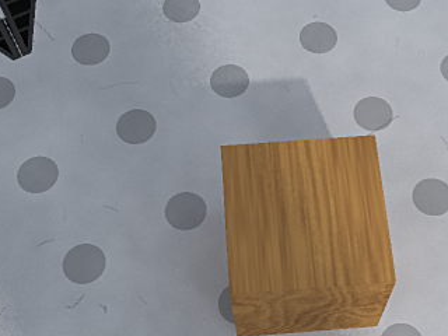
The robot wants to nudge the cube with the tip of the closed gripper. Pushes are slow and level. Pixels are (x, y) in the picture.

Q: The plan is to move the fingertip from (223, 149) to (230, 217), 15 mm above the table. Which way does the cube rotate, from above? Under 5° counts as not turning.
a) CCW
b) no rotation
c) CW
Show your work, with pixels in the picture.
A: In the picture, it goes mostly down.
The center of mass is at (303, 240). Projected to the push's height, it's at (301, 254).
The push's line passes left of the center of mass.
Pushing down, left of the center of mass, turns it counterclockwise.
Answer: a
